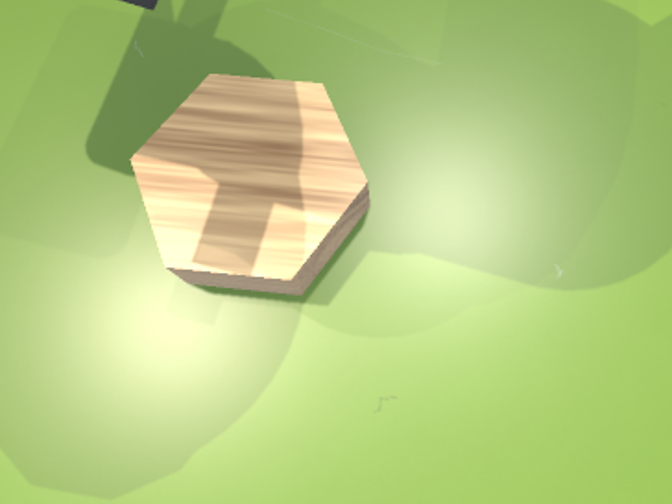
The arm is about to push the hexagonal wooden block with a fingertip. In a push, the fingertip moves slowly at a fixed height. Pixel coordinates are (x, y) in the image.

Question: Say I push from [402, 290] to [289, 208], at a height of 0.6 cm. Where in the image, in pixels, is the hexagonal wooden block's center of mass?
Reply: [255, 183]

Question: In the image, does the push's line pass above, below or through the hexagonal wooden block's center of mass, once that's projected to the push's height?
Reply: Through it

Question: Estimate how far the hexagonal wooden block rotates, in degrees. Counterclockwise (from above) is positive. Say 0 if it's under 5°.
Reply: 0
